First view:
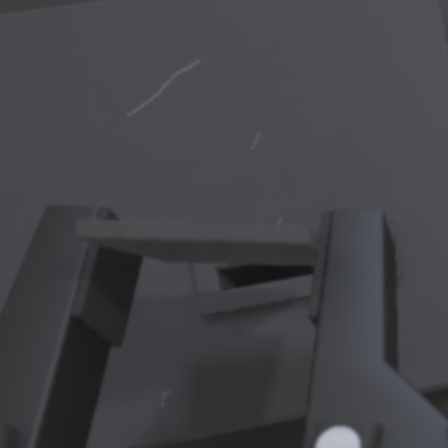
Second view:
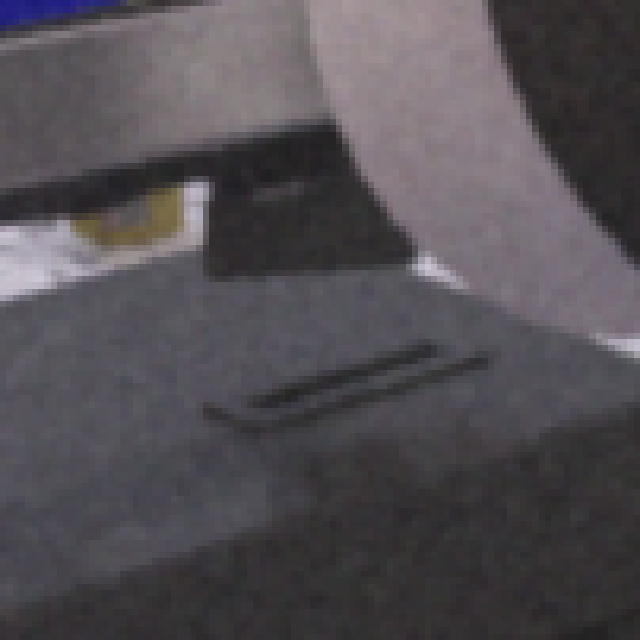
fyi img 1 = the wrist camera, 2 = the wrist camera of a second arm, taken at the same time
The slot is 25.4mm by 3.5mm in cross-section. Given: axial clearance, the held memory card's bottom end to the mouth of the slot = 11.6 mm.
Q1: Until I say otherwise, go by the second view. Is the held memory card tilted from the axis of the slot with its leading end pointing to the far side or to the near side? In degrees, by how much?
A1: near side, 2 deg

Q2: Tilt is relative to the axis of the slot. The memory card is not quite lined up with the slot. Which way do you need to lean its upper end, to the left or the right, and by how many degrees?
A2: To the left, 5°

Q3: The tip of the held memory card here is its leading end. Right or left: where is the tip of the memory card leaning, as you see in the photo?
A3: left

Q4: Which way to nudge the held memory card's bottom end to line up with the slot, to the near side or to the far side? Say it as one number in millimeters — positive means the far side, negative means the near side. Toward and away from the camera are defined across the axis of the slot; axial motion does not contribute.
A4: 1.2

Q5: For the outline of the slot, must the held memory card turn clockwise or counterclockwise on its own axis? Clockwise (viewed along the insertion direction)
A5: counterclockwise
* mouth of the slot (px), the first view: (298, 265)
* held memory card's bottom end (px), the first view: (255, 257)
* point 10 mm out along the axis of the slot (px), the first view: (280, 259)
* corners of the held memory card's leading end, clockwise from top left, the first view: (168, 248), (340, 252), (340, 266), (168, 262)
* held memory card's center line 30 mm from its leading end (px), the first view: (199, 234)
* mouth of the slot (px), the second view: (347, 374)
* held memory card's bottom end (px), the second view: (313, 270)
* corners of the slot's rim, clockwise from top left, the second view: (241, 399), (428, 342), (449, 350), (262, 408)
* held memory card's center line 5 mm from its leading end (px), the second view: (315, 221)
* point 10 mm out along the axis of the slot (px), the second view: (342, 280)
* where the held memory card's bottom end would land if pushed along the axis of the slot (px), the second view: (320, 379)
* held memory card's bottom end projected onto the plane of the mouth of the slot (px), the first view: (278, 264)
